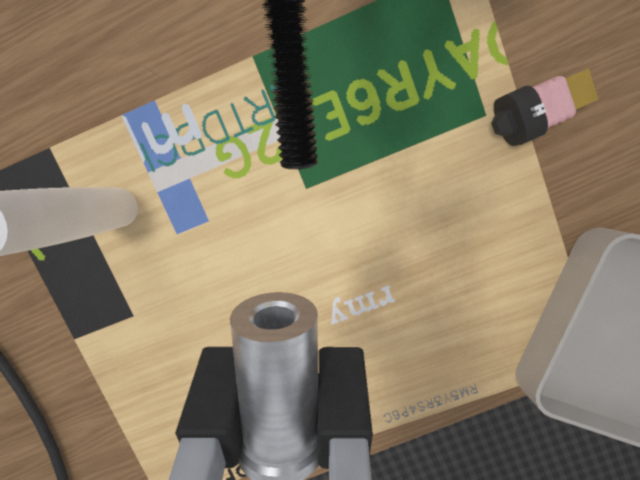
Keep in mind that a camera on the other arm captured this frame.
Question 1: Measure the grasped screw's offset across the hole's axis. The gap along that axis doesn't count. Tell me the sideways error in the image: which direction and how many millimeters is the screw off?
Right, 4.7 mm

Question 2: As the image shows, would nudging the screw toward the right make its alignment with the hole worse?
Yes

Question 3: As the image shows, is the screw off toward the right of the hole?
Yes

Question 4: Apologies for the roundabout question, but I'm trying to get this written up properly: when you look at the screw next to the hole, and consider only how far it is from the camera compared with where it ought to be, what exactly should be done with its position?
Move it closer to the camera

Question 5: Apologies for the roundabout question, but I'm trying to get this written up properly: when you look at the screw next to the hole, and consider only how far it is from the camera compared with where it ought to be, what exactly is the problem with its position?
It's too far from the camera

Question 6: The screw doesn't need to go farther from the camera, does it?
No, it doesn't.

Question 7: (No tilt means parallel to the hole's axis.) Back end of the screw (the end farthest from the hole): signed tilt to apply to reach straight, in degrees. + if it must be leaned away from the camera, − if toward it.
4.1°

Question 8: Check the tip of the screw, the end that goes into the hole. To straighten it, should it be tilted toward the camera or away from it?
Toward the camera

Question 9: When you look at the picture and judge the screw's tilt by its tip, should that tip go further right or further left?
The tip should go further left.

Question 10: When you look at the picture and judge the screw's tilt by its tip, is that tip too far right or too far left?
The tip is too far right.

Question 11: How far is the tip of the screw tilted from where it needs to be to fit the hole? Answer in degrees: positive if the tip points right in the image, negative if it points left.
+4.3°
